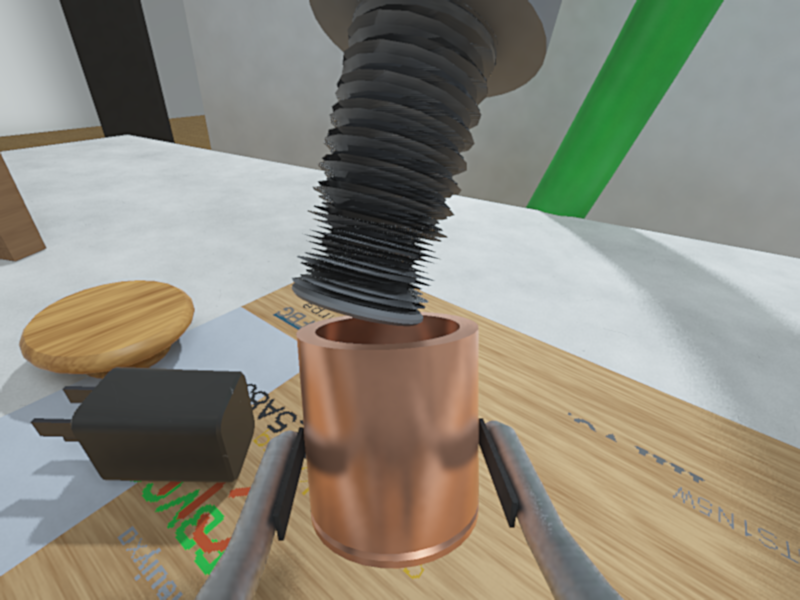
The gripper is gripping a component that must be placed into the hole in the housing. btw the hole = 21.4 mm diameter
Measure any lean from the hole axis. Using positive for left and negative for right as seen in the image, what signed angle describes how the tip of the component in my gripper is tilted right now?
17°

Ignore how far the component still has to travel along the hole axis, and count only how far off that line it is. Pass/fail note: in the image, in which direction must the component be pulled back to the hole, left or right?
Right

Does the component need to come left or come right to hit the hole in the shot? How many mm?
Right, 4.3 mm

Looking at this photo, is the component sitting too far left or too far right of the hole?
It's sitting too far left.
